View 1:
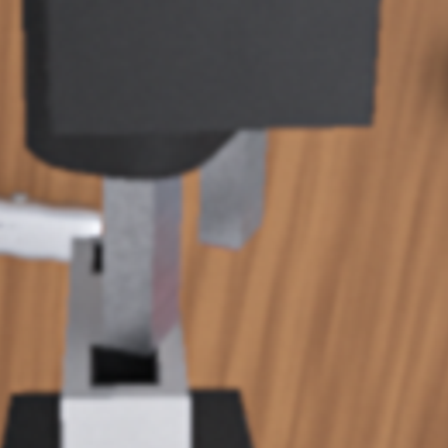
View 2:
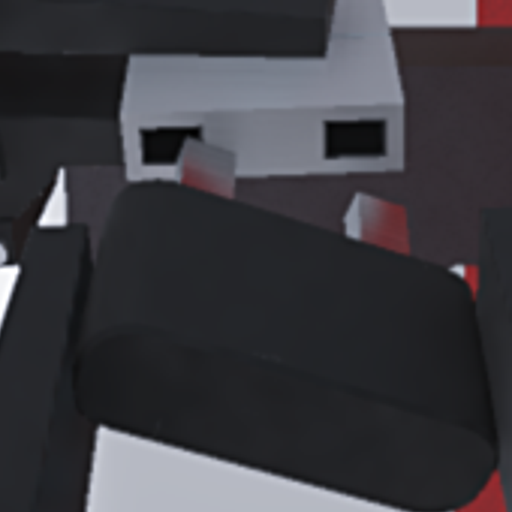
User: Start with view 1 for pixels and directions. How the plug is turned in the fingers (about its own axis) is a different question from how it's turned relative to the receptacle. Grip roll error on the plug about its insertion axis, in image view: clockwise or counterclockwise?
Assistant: clockwise
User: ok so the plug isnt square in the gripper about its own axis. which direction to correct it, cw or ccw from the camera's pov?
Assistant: ccw
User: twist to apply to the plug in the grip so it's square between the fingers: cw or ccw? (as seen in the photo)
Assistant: ccw
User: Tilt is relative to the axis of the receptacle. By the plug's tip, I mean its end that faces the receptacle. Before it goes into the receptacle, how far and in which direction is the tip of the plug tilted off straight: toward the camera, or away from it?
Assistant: 2° away from the camera
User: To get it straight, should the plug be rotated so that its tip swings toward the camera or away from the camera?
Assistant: Toward the camera
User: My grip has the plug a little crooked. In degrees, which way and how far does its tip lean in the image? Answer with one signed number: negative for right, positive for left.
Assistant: 2°
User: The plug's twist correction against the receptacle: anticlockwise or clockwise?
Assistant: The twist correction is anticlockwise.
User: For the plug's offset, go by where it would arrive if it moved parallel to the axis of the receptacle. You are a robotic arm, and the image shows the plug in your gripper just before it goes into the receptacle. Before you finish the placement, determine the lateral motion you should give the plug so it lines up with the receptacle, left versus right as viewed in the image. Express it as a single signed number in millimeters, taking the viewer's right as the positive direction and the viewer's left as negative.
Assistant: -5.6 mm
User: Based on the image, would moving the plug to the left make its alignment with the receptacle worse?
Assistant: No
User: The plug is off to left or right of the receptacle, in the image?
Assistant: Right
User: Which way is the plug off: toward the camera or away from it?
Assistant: Away from the camera, 3.3 mm.
